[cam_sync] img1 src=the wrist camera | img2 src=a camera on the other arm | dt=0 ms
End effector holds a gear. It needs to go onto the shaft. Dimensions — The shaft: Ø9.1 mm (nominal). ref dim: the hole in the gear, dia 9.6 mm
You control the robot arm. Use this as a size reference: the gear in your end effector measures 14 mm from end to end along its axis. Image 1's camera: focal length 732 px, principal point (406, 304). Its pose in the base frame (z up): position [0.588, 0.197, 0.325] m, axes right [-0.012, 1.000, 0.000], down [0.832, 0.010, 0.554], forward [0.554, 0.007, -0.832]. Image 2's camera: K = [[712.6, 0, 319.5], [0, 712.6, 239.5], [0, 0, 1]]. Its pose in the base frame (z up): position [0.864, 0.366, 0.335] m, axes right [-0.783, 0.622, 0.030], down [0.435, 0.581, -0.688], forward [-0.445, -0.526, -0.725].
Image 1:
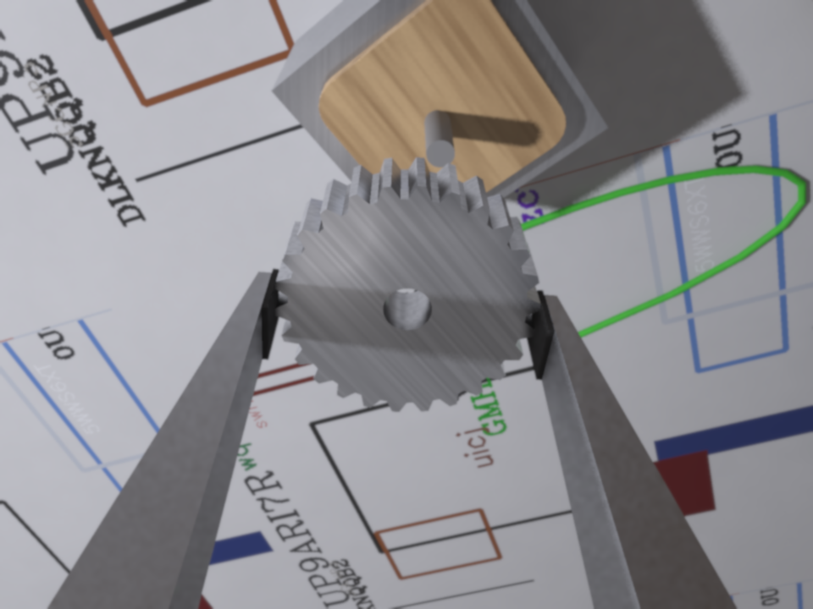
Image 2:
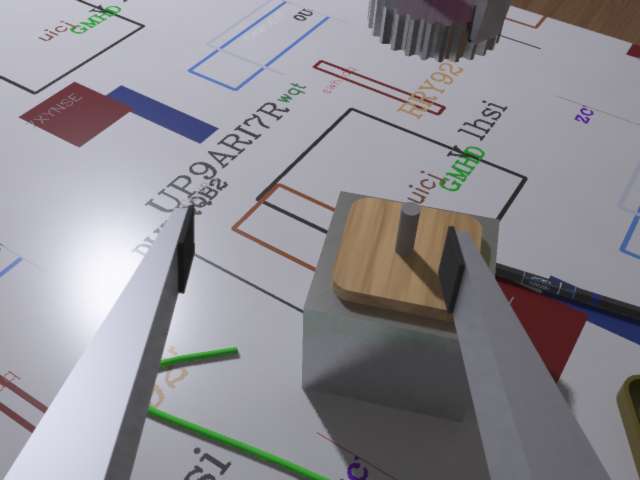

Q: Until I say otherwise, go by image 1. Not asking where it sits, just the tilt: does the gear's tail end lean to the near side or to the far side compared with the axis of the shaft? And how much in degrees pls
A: near side, 2 deg
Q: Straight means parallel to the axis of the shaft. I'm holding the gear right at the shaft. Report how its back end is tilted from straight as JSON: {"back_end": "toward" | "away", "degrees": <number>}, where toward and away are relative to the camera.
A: {"back_end": "toward", "degrees": 2}
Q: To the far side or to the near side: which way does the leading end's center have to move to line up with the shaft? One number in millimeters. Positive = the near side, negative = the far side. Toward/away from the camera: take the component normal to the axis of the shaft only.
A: -8.5
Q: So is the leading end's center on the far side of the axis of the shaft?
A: no
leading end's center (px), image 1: (407, 273)
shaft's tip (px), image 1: (440, 154)
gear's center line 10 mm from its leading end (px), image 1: (407, 298)
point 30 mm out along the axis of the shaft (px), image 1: (444, 194)
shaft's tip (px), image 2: (410, 208)
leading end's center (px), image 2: (433, 26)
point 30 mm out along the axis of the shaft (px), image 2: (419, 158)
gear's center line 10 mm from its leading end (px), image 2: (437, 2)
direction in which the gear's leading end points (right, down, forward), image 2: [-0.06, 0.70, 0.71]
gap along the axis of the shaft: 85.8 mm
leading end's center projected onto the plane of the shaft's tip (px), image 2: (407, 189)
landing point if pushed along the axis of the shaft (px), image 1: (407, 130)
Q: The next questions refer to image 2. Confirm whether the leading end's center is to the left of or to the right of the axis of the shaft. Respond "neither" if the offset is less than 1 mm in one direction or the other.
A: left
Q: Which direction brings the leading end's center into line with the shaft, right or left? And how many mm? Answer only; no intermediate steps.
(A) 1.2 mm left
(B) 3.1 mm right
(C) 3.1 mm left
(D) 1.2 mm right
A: B
